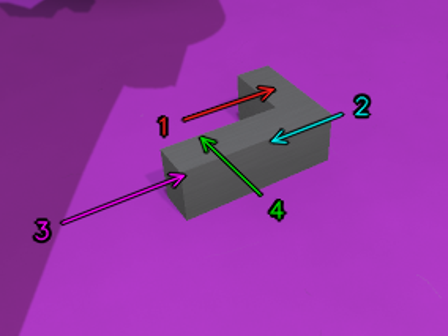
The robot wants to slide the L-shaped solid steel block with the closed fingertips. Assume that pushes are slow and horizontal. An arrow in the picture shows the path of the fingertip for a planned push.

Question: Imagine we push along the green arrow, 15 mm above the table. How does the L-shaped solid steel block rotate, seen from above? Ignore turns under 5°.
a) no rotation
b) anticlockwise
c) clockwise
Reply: c
